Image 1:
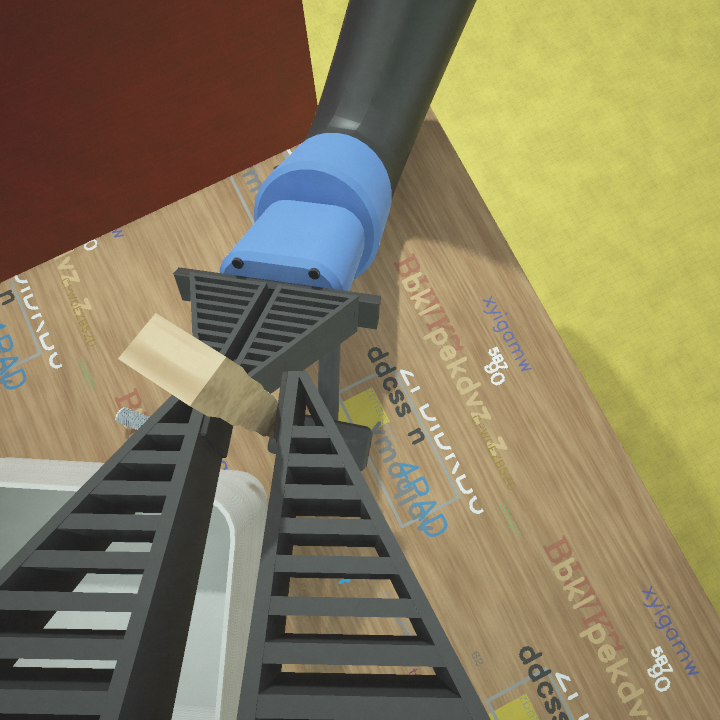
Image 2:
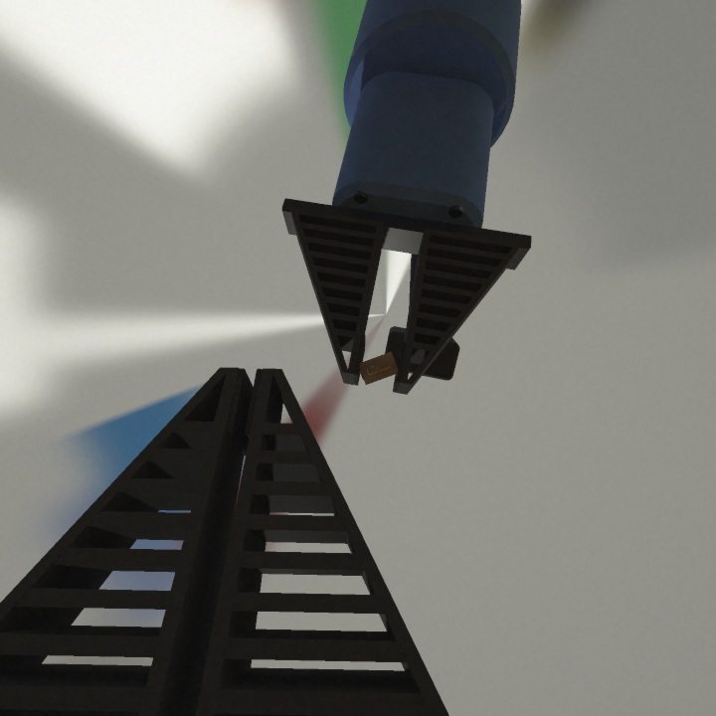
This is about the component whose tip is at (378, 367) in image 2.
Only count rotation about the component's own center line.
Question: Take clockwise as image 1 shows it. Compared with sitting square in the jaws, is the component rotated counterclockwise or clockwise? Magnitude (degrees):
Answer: Clockwise, 30.3°

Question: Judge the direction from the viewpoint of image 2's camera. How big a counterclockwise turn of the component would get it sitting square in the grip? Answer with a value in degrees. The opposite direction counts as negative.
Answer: -30.3

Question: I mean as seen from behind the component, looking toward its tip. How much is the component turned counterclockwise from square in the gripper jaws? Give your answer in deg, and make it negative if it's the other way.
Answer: -30.3

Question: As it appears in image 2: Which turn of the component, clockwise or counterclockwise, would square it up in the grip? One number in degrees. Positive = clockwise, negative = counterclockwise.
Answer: +30.3
